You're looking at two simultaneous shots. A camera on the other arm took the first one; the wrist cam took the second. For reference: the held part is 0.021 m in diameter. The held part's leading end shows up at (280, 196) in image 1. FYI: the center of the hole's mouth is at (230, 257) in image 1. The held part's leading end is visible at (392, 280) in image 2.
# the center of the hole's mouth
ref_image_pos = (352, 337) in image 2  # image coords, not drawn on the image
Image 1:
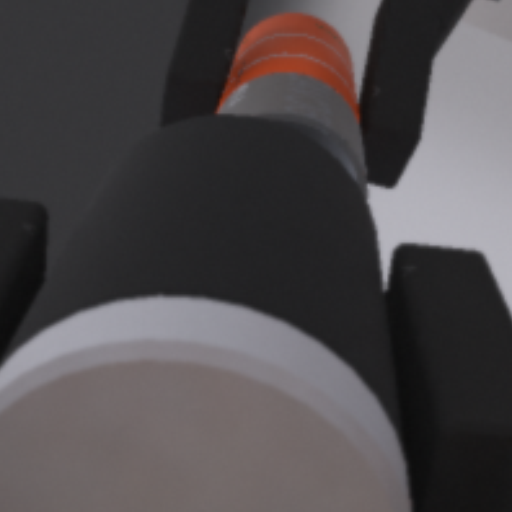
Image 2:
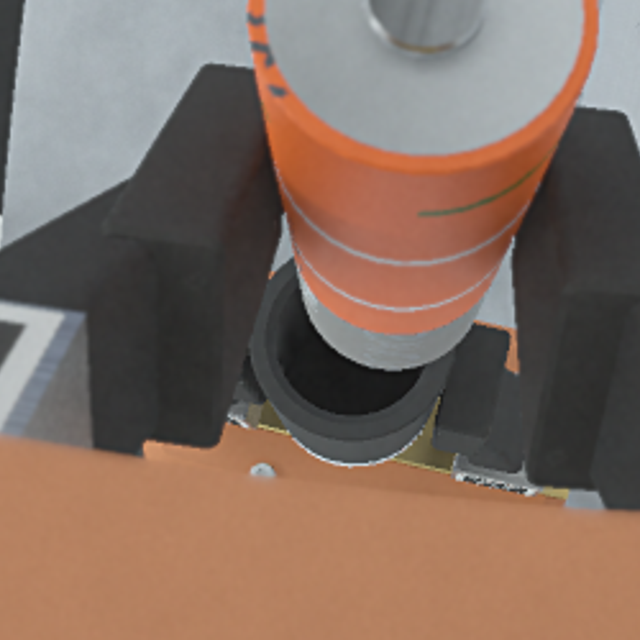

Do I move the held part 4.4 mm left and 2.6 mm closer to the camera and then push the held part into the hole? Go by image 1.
Yes. It's already straight, so go ahead.
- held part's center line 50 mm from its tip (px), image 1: (290, 97)
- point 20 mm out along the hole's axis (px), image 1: (243, 192)
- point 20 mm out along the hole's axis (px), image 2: (351, 307)
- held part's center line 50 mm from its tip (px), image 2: (410, 125)
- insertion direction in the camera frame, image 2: [-0.08, 0.36, 0.93]
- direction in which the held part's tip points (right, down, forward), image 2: [-0.08, 0.36, 0.93]
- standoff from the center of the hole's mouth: 28.0 mm
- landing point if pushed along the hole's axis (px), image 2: (387, 326)
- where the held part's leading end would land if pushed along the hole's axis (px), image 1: (271, 288)
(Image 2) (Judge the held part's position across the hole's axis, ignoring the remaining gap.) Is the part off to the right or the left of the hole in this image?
The right
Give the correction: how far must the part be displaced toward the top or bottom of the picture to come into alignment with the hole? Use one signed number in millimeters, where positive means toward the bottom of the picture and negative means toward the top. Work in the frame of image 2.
+1.7 mm
